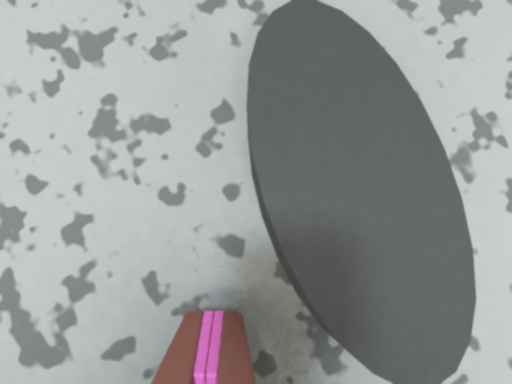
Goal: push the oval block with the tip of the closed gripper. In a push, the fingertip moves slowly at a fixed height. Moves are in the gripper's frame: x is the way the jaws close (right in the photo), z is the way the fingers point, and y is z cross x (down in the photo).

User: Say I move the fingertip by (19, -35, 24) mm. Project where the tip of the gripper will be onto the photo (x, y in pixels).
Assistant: (286, 162)

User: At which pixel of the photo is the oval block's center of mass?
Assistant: (343, 185)

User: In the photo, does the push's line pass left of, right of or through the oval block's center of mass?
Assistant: Left of it

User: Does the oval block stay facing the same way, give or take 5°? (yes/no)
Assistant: no
